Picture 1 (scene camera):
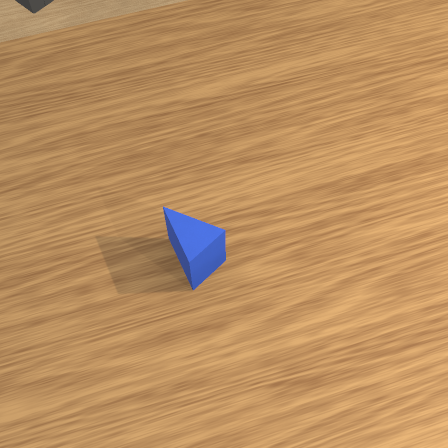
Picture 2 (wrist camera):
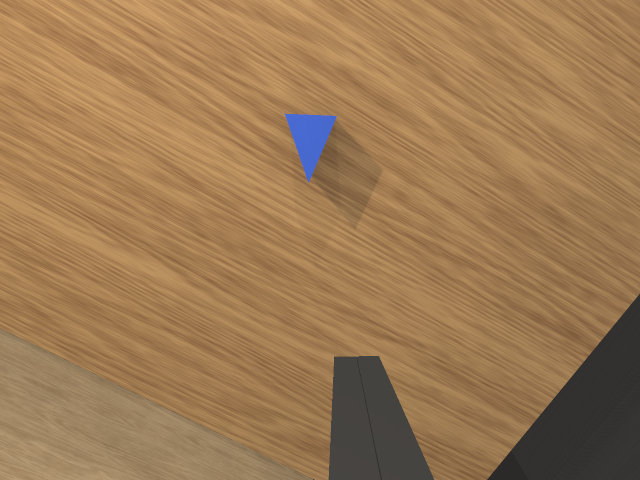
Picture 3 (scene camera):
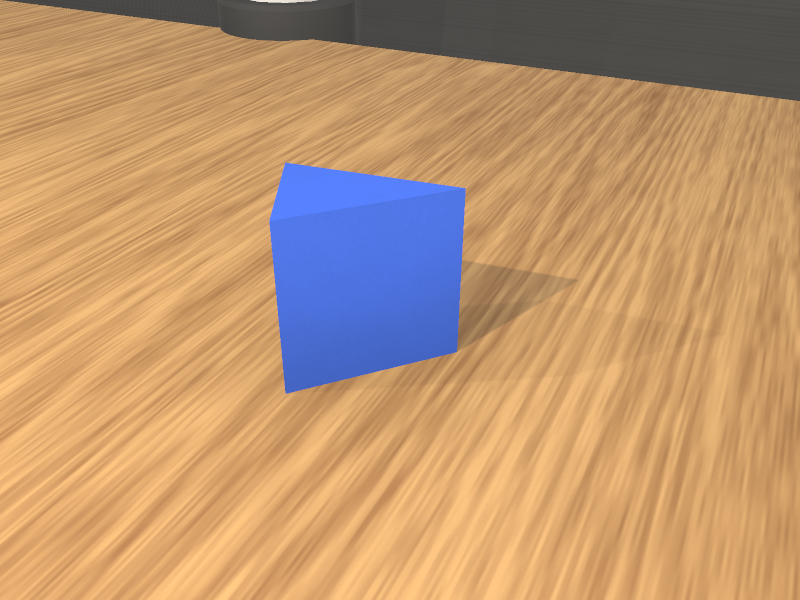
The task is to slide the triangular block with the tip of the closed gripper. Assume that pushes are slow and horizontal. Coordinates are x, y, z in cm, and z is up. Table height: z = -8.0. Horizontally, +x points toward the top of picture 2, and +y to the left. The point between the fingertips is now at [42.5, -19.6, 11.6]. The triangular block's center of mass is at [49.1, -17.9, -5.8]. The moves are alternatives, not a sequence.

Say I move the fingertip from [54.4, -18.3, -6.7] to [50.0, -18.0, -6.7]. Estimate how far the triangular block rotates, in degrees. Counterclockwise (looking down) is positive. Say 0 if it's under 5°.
0

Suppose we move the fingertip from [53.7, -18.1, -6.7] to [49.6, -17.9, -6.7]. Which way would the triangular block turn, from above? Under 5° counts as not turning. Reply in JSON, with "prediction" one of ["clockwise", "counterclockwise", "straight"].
{"prediction": "straight"}

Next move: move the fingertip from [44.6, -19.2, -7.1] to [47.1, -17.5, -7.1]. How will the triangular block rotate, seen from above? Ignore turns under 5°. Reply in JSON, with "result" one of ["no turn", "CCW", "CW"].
{"result": "CW"}
